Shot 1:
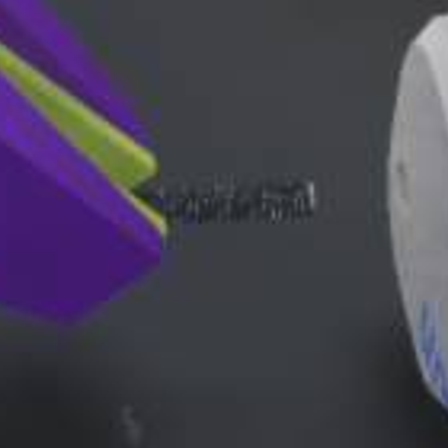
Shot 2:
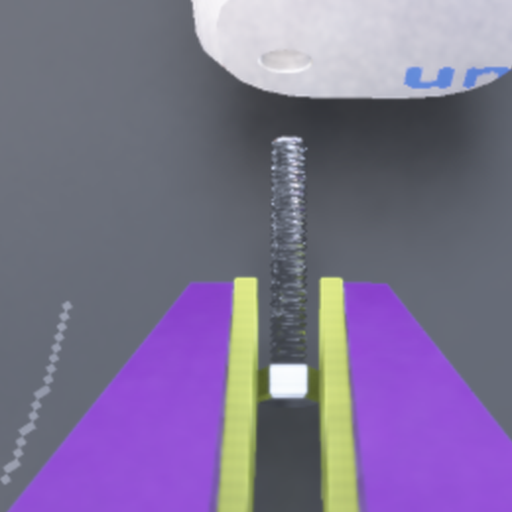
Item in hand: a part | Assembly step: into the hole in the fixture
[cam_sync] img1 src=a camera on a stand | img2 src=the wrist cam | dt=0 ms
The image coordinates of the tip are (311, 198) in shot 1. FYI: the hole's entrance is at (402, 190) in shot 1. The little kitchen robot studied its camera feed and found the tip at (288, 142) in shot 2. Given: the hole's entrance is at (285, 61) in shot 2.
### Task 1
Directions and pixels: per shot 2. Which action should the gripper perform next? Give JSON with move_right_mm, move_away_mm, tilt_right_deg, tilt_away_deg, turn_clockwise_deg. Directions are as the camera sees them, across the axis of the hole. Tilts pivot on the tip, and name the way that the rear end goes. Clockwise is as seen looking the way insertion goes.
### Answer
{"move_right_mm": -0.3, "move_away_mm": 0.0, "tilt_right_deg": 0, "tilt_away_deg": 0, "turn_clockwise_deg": 0}
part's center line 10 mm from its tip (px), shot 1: (186, 206)
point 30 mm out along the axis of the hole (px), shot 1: (28, 211)
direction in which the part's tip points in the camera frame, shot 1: [1.00, -0.06, 0.06]
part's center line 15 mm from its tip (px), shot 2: (288, 316)
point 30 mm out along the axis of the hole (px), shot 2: (284, 410)
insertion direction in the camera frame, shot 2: [0.00, -0.95, 0.32]
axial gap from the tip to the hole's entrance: 7.4 mm
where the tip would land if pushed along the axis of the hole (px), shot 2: (289, 61)
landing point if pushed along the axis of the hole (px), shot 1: (403, 193)
